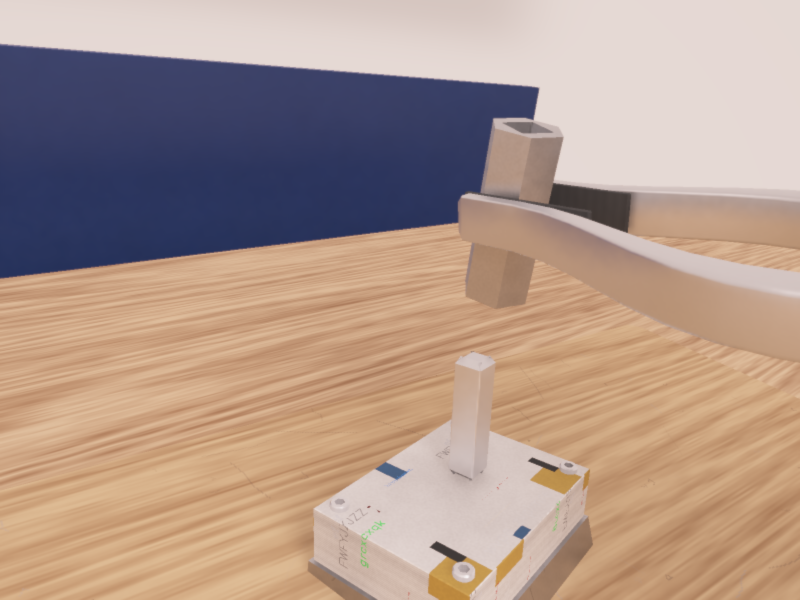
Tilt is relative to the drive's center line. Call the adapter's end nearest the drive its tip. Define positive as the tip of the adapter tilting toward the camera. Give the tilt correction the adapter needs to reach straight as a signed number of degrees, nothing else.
11.2
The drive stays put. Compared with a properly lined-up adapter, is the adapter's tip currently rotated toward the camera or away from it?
The tip is rotated 11.2° away from the camera.
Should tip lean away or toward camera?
toward
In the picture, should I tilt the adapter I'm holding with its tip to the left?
No
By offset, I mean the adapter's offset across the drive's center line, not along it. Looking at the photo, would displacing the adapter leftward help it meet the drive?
Yes
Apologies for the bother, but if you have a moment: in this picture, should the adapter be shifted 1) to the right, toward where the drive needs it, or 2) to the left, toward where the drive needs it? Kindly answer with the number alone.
2
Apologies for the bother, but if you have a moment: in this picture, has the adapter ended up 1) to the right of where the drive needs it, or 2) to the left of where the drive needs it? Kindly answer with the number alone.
1
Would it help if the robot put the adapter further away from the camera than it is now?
Yes
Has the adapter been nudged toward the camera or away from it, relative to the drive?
Toward it
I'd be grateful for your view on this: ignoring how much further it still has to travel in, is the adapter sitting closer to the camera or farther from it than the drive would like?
closer
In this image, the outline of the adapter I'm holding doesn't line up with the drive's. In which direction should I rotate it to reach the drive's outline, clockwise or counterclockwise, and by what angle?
Counterclockwise, 25.8°.
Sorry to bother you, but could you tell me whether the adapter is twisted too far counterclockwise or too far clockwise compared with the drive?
Clockwise
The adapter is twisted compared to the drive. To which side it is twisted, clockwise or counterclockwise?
Clockwise
